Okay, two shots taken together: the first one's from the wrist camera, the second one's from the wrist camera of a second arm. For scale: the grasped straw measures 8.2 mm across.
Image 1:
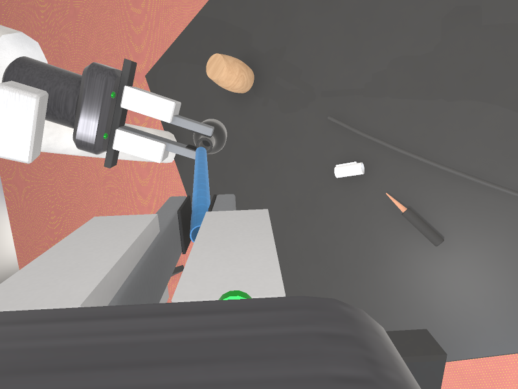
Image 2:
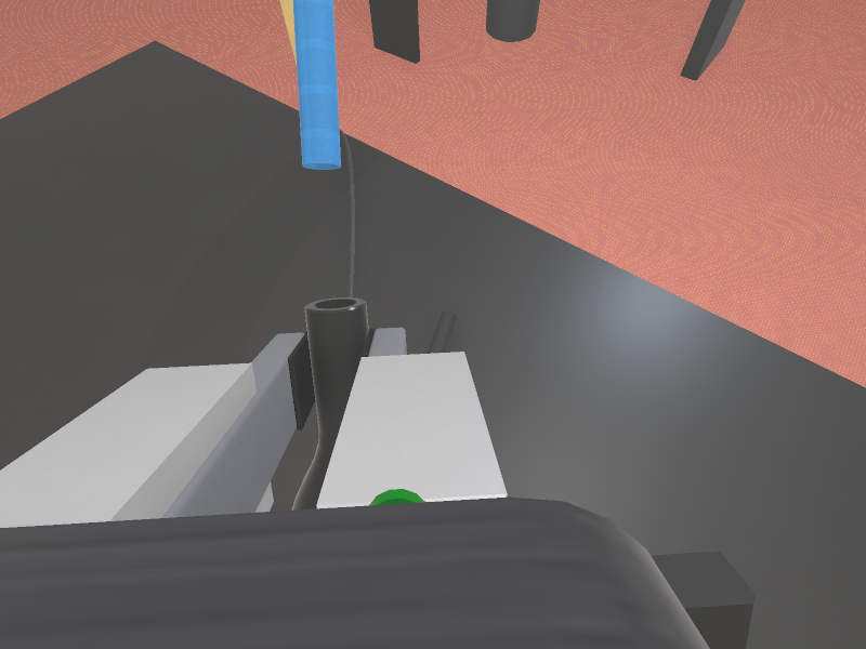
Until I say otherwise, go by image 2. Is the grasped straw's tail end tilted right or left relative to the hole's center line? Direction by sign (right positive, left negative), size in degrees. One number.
3
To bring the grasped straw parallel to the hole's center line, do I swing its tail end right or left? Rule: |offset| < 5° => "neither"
neither
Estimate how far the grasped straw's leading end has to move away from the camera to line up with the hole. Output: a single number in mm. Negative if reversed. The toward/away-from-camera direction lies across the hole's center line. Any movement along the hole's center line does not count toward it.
-0.4
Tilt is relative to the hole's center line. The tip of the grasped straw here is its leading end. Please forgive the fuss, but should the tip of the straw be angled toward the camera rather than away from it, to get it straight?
No
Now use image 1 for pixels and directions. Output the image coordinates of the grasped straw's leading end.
(201, 152)
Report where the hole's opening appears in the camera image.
(204, 146)
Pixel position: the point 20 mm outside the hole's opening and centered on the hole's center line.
(202, 149)
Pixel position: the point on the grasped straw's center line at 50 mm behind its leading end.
(201, 171)
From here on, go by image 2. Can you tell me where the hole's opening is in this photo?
(335, 303)
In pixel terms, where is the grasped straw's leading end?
(321, 166)
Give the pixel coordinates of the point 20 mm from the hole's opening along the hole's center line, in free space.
(326, 215)
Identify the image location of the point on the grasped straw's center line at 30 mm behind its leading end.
(314, 16)
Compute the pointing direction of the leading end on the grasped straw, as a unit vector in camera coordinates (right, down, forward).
[0.02, 0.99, 0.15]
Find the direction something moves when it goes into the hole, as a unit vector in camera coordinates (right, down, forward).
[0.05, 0.96, 0.26]
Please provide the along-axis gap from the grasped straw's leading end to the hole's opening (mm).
30.4 mm
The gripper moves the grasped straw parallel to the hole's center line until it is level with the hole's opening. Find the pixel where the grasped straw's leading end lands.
(335, 303)
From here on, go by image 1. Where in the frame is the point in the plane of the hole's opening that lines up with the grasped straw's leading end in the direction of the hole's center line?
(204, 146)
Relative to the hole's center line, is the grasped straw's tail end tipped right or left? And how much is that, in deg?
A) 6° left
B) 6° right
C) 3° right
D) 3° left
B
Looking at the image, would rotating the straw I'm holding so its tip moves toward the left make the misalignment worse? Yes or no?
Yes
